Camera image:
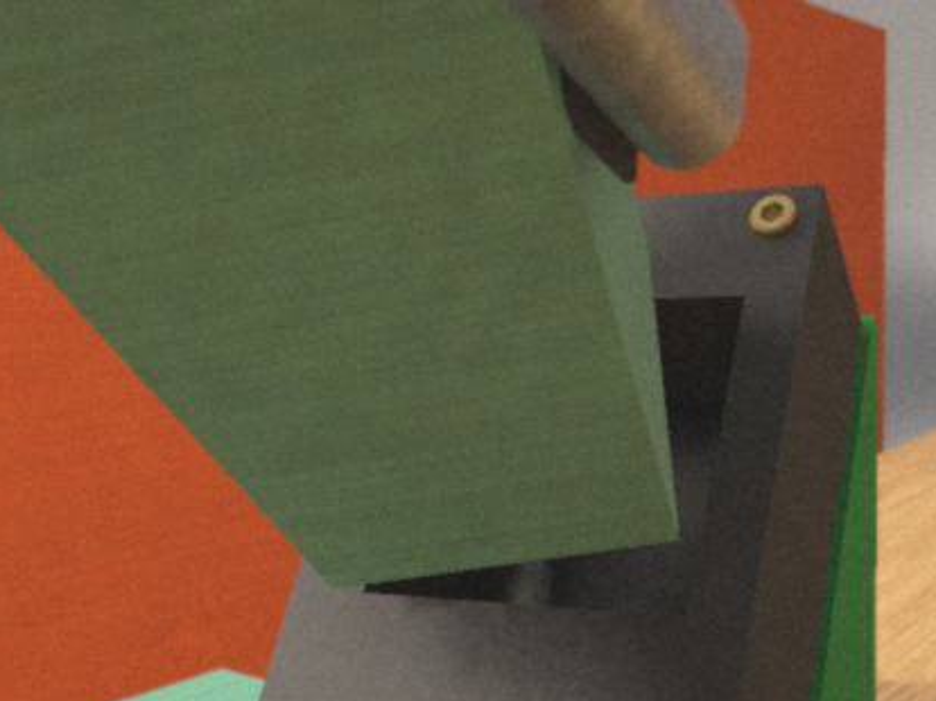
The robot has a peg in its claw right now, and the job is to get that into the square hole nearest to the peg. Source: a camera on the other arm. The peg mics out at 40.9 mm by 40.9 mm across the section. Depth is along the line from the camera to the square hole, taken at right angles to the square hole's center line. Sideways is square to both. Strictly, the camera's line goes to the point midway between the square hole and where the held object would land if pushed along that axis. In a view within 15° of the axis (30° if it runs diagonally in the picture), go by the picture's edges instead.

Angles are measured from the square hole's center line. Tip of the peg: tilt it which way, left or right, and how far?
7° to the right
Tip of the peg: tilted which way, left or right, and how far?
7° to the left
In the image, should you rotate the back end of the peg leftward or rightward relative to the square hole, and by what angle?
Leftward, 7°
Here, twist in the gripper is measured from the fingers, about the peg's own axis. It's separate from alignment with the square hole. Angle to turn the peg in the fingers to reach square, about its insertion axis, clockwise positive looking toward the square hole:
+16°
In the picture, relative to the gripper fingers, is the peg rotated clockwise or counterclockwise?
It's rotated counterclockwise.
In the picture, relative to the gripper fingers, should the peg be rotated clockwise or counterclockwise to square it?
It should be rotated clockwise.
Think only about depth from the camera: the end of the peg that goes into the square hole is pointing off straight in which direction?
Away from the camera
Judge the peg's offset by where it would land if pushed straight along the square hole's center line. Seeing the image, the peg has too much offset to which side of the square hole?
The left
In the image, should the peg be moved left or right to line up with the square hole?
Right
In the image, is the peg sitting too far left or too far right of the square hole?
Left
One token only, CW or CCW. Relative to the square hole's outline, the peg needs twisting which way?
CW
